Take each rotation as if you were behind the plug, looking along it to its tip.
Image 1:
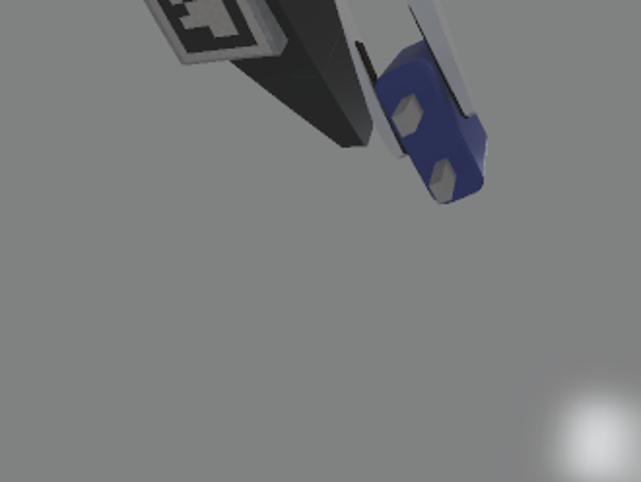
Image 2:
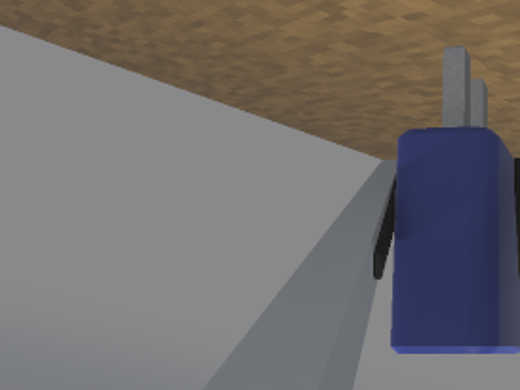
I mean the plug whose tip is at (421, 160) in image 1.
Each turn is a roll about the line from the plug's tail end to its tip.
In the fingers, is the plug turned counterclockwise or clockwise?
Counterclockwise
